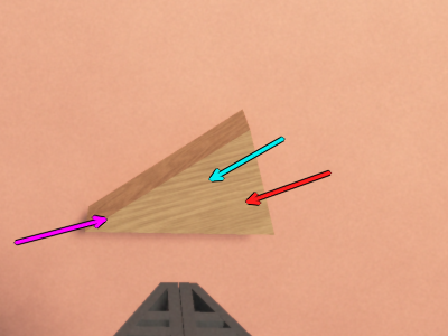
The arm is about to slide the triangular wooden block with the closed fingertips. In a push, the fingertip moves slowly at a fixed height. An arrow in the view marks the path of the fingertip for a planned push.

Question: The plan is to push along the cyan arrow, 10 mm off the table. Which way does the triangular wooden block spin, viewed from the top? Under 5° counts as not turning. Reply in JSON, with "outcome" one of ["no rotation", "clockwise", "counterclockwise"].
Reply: {"outcome": "no rotation"}
